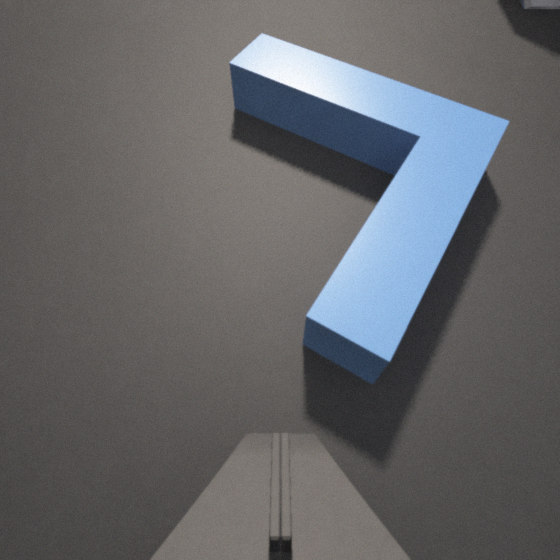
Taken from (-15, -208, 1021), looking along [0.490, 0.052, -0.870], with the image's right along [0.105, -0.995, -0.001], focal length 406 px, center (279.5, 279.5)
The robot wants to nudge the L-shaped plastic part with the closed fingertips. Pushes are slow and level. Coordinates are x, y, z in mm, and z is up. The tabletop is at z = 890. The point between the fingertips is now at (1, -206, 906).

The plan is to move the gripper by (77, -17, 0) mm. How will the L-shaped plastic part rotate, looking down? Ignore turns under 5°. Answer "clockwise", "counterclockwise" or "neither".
neither
